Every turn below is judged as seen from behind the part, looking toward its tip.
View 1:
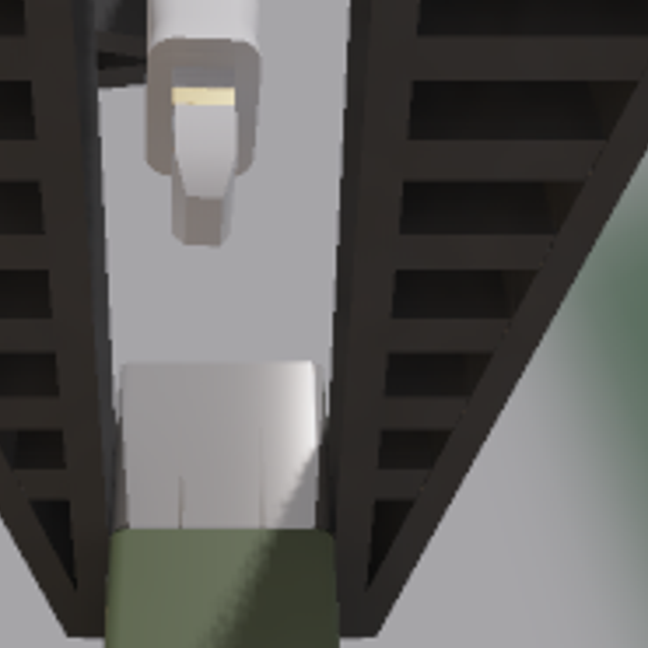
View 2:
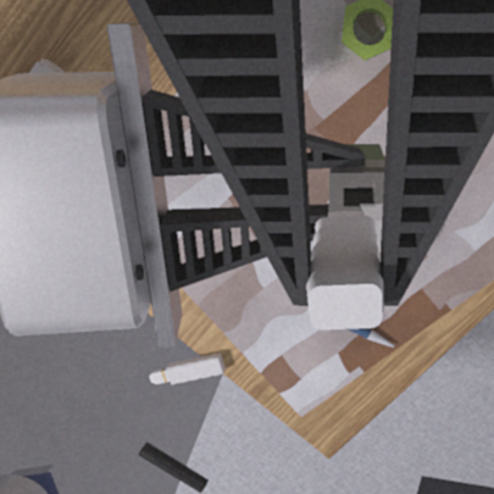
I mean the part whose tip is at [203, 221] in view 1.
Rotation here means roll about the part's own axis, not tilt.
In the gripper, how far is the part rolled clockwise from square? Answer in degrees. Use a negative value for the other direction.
-3.1
